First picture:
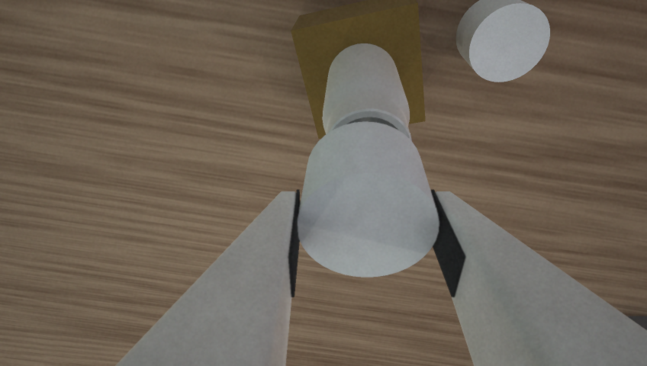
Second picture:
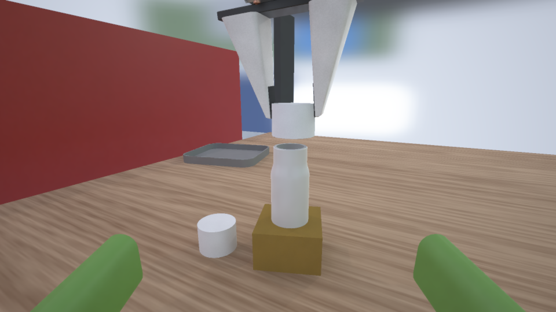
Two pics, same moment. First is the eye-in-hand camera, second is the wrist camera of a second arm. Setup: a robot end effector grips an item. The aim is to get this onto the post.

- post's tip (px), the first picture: [368, 149]
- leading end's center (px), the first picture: [363, 172]
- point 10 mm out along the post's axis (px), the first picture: [369, 167]
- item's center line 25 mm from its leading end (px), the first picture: [366, 230]
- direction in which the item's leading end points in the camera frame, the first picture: [0.06, -0.58, 0.82]
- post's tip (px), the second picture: [290, 146]
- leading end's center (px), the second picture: [293, 135]
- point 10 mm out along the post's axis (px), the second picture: [290, 134]
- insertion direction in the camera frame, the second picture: [0.00, 0.97, 0.25]
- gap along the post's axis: 8.5 mm
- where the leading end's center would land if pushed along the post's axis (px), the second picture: [293, 145]
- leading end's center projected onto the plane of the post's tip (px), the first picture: [362, 158]

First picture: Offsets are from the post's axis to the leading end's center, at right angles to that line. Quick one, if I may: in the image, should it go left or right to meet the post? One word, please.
right

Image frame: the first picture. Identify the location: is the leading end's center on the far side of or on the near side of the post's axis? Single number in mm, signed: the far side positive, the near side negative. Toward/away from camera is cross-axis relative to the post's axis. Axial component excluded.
+2.9

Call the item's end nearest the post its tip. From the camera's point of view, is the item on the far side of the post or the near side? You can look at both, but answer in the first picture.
The far side

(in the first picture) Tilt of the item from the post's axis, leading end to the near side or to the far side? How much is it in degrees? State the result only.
0 degrees

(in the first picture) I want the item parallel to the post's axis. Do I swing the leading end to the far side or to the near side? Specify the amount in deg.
0 degrees

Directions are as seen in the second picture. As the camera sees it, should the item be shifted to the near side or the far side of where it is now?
the near side

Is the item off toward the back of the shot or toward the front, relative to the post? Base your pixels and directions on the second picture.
Toward the back
